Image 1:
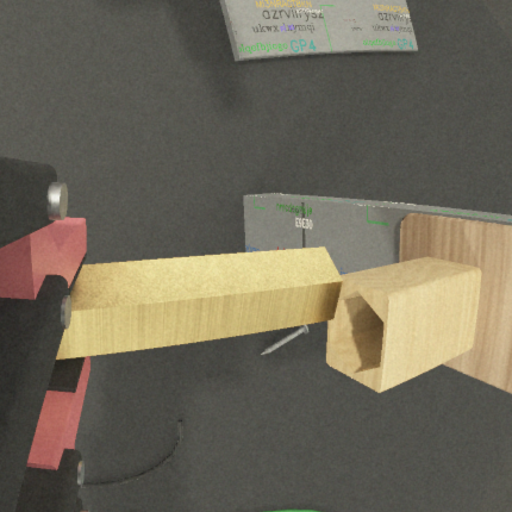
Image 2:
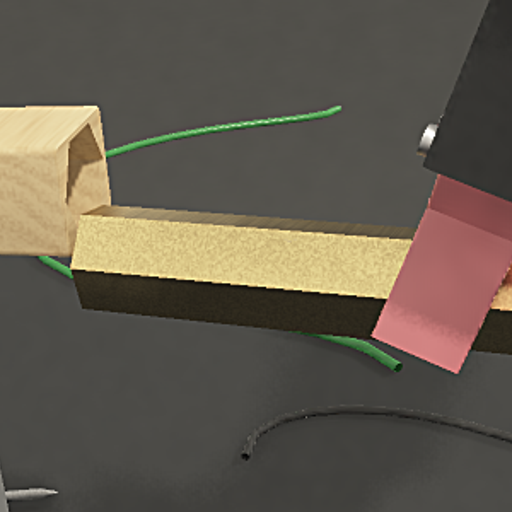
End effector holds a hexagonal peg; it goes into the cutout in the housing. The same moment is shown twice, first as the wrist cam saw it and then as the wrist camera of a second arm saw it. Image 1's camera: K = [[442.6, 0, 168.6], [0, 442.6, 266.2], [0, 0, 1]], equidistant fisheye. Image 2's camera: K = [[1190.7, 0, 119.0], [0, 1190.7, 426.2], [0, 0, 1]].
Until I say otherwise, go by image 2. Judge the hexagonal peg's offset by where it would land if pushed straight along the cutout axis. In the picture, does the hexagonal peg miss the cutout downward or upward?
It misses downward in the picture.
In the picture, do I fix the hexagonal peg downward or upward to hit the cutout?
Fix it upward in the picture.
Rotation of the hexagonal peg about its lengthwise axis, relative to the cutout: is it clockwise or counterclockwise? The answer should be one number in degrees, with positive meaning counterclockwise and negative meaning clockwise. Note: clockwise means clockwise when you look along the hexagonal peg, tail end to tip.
-13
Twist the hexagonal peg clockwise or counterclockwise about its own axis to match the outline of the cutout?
Counterclockwise
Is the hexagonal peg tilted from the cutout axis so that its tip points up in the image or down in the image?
Up
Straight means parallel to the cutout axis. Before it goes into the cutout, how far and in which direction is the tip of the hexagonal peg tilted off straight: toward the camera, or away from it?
2° away from the camera
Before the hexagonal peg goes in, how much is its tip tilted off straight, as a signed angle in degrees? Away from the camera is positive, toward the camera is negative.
+2°
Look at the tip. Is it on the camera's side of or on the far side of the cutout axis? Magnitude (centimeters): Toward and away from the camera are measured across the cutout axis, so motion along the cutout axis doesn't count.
Camera's side, 0.53 cm
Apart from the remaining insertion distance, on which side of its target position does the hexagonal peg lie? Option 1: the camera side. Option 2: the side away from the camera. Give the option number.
1
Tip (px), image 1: (317, 284)
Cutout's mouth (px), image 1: (354, 333)
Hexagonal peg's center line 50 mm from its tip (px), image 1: (122, 307)
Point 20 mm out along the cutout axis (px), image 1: (290, 352)
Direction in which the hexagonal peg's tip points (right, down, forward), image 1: [0.95, -0.08, 0.31]
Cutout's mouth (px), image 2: (85, 180)
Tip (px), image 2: (92, 256)
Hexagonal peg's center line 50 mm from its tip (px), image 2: (353, 280)
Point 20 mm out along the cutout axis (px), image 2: (184, 181)
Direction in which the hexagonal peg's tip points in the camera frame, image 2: [-0.93, -0.13, 0.35]
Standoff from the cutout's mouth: 0.36 cm
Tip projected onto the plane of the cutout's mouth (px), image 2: (74, 256)
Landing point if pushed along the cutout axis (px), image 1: (327, 282)
